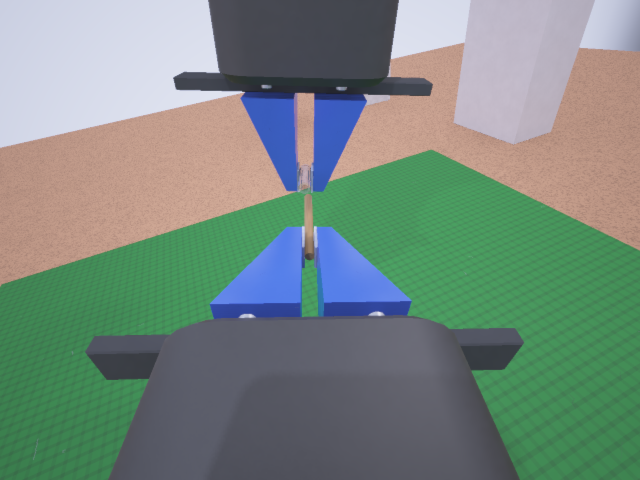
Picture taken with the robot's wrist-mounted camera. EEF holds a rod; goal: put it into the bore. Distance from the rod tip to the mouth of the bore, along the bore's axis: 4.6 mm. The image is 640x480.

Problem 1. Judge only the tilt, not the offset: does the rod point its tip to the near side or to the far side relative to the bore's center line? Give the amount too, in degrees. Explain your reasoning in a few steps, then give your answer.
If it were straight, the rod would be seen about 29° from end-on
It's seen about 30° from end-on
Its back end leans 30 - 29 = 1° to the far side, so its tip points to the near side
=> near side, 1°
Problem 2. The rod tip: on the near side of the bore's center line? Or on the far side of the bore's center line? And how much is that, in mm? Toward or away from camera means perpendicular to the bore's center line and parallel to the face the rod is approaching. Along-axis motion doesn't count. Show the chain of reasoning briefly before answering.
Tip at (308, 197), bore at (304, 188)
Gap along the axis ≈ 4.6 mm
Pushed straight in, it lands at (308, 193)
Its miss has a component of 4.8 px to the far side
Scale that way ≈ 1.59 px/mm
Offset = 4.8 / 1.59 = 3.0 mm
=> far side, 3.0 mm
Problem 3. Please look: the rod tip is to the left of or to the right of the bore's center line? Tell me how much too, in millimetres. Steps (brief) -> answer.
Tip at (308, 197), bore at (304, 188)
Gap along the axis ≈ 4.6 mm
Pushed straight in, it lands at (308, 193)
Its miss has a component of 3.9 px right
Scale that way ≈ 1.78 px/mm
Offset = 3.9 / 1.78 = 2.2 mm
=> right, 2.2 mm
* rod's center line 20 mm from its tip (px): (308, 217)
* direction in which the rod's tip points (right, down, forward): [-0.04, -0.62, 0.78]
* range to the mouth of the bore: 17.6 cm
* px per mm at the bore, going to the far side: 1.6
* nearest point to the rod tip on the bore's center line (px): (304, 192)
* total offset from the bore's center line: 3.7 mm
